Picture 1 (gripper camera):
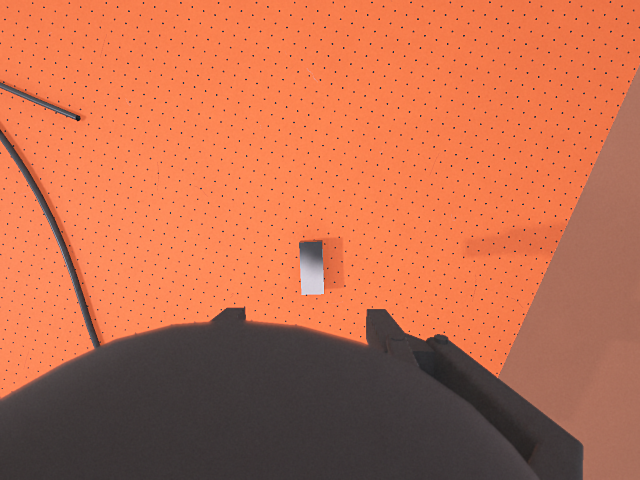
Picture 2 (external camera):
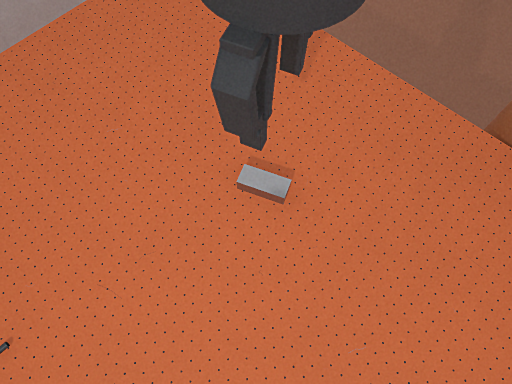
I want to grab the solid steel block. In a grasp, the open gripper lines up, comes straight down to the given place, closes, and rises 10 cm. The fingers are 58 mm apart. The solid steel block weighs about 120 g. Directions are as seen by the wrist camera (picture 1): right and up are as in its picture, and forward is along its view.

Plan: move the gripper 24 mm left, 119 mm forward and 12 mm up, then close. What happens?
A finger hits the solid steel block on the way in.
